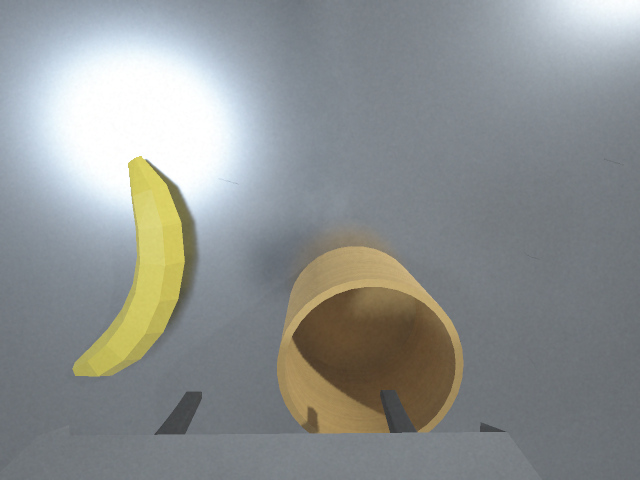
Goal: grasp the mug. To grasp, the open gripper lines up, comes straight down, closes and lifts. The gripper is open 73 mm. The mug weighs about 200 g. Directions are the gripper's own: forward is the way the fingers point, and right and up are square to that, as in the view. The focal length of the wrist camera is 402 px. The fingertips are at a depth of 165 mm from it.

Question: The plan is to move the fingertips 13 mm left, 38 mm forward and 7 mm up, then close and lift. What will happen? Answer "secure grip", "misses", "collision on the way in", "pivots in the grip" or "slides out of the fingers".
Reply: secure grip

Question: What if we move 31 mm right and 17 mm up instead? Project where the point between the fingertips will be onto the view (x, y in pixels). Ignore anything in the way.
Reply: (368, 354)

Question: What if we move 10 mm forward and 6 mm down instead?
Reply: (292, 393)

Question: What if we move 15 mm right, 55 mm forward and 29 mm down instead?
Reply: (324, 388)

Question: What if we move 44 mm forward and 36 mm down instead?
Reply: (296, 410)
